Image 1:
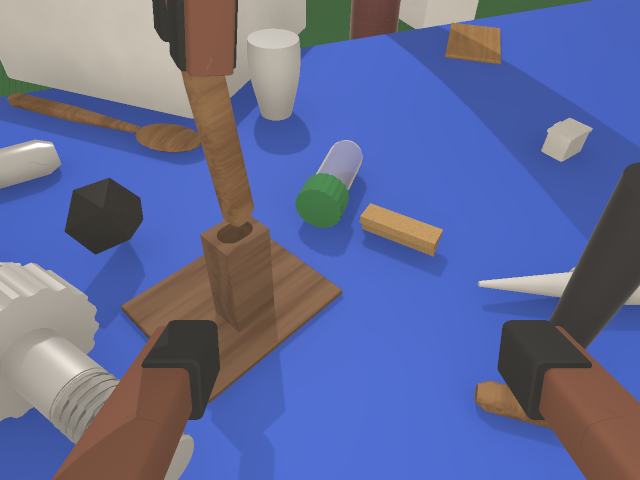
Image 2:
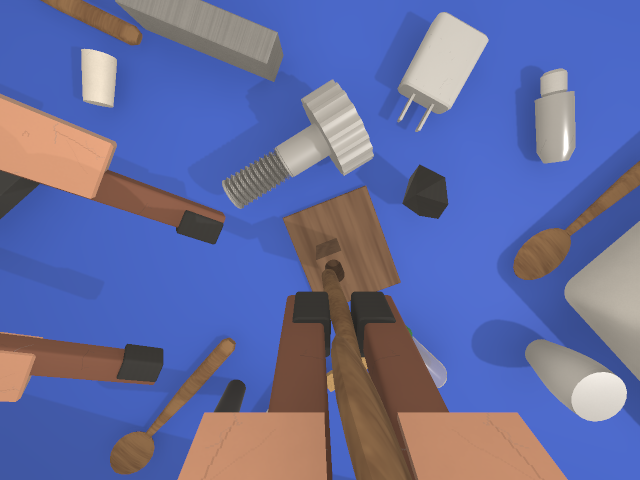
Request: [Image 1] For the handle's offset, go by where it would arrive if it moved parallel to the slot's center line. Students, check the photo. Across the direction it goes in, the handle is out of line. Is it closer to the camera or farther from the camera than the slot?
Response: Closer
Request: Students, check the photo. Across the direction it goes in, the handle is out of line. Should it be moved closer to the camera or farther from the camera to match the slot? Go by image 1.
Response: Farther
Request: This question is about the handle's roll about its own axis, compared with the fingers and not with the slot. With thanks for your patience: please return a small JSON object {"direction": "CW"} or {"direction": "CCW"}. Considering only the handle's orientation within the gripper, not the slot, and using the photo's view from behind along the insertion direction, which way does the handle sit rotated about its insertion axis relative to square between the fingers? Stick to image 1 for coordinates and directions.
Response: {"direction": "CCW"}
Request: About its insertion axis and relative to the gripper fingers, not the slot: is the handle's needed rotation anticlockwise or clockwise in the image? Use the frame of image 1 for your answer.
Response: clockwise
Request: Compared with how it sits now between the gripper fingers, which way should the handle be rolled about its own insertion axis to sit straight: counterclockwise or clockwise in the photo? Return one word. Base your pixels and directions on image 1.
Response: clockwise
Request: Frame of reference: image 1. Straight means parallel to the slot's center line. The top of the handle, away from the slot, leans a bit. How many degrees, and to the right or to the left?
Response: 6° to the left
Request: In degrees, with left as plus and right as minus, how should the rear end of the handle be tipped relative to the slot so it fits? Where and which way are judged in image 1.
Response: -6°
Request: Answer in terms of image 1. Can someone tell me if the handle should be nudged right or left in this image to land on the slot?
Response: It should be nudged left.
